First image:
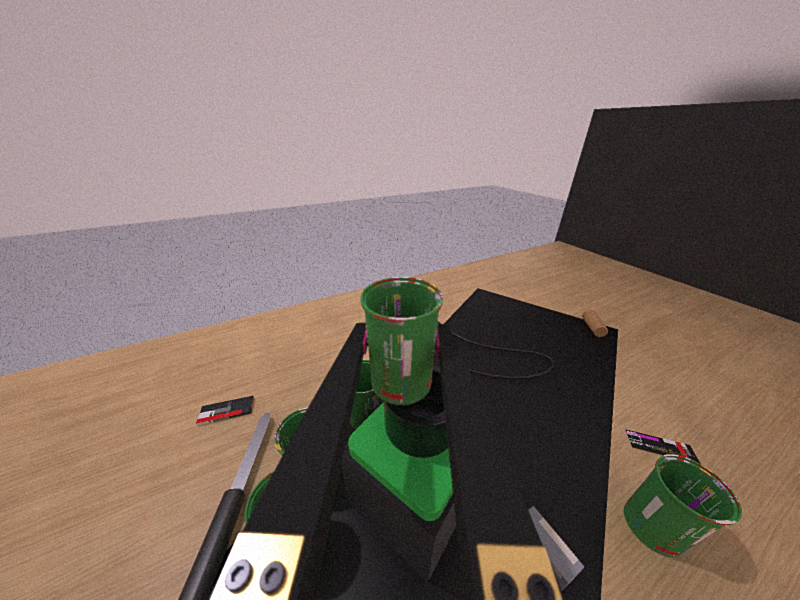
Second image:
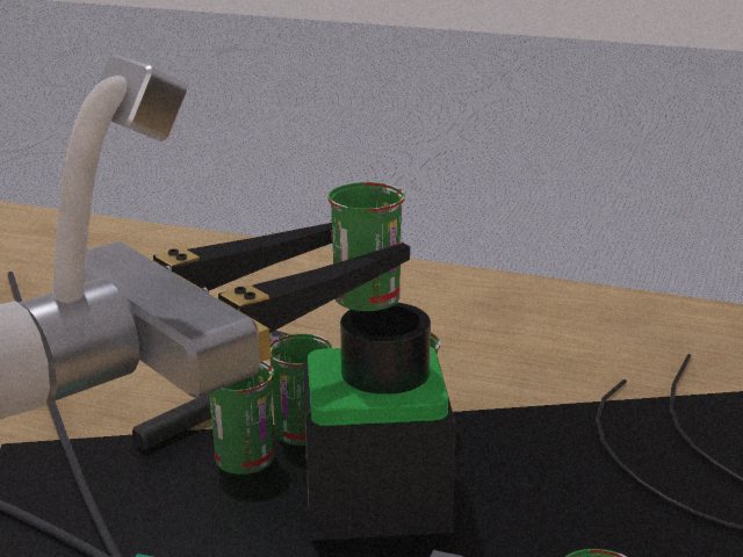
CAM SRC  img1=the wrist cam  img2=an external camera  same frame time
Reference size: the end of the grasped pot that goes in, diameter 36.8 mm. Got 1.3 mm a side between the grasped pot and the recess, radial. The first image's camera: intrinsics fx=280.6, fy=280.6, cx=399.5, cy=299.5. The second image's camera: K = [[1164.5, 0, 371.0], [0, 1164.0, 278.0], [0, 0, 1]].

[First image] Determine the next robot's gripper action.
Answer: Move the grasped pot 13 mm to the right and 2 mm away from the viewer. Then guide it straight in.
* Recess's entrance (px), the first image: (422,390)
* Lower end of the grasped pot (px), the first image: (401,380)
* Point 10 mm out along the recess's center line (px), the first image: (423,379)
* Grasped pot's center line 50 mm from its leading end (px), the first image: (401,313)
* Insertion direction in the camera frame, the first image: [0.00, 0.85, 0.52]
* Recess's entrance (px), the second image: (385,320)
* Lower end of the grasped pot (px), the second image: (367,296)
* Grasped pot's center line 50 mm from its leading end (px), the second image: (366,214)
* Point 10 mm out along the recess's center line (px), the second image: (385,304)
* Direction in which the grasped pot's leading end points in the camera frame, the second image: [0.01, 0.91, 0.42]
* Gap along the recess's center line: 11 mm
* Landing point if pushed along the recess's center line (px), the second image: (367,313)
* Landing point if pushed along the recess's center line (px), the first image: (401,391)
